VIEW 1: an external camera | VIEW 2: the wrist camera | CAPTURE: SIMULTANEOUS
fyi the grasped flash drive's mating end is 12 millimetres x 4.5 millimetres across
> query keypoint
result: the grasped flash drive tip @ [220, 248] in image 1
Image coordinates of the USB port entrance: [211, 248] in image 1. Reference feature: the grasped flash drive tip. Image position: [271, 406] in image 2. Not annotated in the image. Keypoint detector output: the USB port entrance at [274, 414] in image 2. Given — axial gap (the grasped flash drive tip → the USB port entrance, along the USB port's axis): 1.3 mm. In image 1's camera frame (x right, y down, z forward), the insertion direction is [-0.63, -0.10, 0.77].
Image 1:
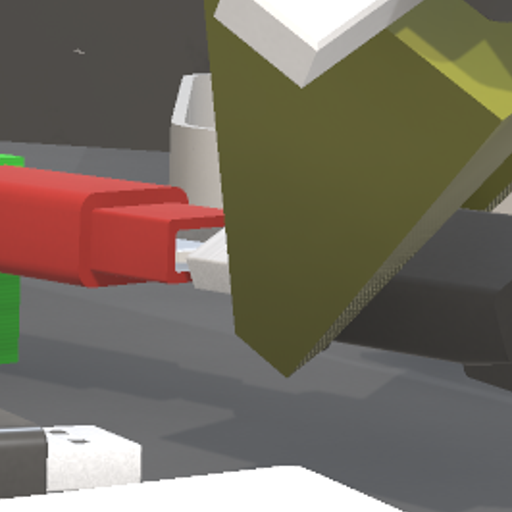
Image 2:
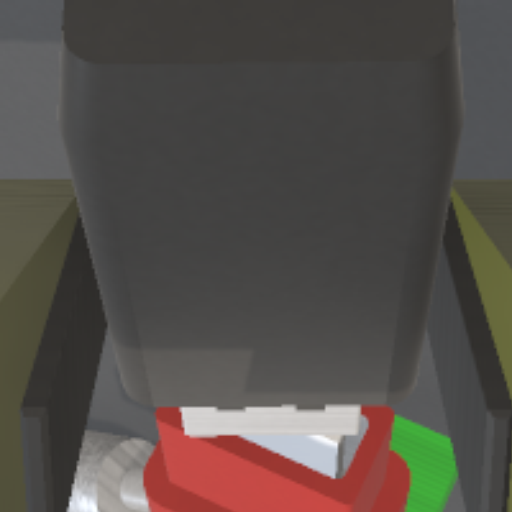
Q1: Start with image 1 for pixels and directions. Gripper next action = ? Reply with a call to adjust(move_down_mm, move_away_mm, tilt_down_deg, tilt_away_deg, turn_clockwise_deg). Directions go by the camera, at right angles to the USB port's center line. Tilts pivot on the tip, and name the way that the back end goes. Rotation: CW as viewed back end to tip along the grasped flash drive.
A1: adjust(0.1, -0.2, 0, 0, 26)
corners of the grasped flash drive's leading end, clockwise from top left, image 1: [183, 256], [246, 209], [255, 241], [193, 289]
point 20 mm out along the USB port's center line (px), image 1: [338, 267]
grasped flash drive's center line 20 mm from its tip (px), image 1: [347, 267]
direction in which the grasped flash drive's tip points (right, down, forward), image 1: [-0.63, -0.10, 0.77]
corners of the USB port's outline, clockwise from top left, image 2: [210, 349], [371, 419], [341, 482], [178, 408]
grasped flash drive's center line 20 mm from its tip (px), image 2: [267, 274]
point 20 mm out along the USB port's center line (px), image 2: [271, 285]
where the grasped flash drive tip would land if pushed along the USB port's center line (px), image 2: [271, 413]
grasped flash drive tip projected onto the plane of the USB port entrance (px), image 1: [212, 247]
